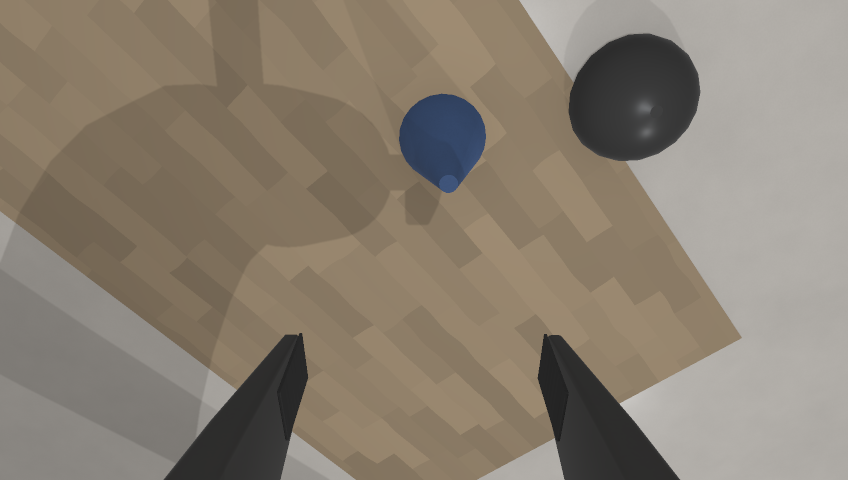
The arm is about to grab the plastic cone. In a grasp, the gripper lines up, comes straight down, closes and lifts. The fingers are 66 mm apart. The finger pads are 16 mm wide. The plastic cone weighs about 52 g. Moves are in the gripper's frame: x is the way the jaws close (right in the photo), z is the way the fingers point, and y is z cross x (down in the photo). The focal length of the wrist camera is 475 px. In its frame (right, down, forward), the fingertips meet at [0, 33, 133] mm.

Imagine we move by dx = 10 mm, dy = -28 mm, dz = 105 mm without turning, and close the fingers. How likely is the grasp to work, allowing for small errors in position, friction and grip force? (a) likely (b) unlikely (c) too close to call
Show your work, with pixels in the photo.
Open fingertips: [373, 152] and [519, 153]
Their height above the table: 57 mm
Way in: clear.
The fingers overlap it by 19 mm from their tips.
Width at the pads: 18 mm
Once gripped, the pads press on it about 15° from head-on.
Weight: about 52 g
Center of mass: [443, 149], 4 mm horizontally from the middle of where it's gripped
The pads can hold that.
Answer: a
